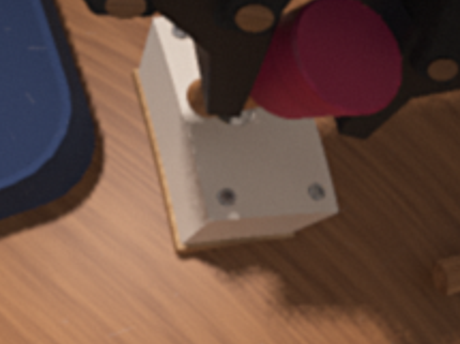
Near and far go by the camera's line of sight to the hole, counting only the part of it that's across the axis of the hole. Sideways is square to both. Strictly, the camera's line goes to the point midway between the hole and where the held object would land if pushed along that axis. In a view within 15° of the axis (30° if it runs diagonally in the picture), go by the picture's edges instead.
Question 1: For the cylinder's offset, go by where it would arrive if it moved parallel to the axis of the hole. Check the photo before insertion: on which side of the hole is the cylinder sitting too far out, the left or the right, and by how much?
The left, 5.9 mm
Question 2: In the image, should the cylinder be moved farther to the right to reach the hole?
Yes
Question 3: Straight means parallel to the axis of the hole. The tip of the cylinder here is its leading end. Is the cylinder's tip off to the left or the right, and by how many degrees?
The left, 12°
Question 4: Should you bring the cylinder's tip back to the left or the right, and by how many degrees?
The right, 12°
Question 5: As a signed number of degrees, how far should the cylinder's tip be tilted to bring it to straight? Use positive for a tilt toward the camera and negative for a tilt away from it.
+16°
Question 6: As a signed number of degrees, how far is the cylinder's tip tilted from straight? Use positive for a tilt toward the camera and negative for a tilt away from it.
-16°
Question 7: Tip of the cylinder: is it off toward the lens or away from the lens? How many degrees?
Away from the lens, 16°
